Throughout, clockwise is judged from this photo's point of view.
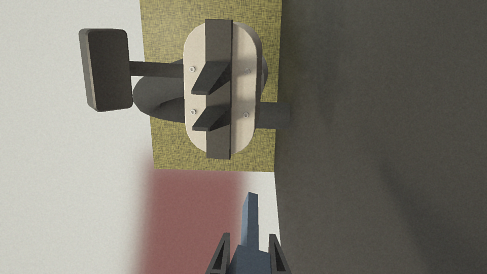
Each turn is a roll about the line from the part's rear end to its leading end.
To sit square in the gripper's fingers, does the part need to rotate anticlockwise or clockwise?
anticlockwise
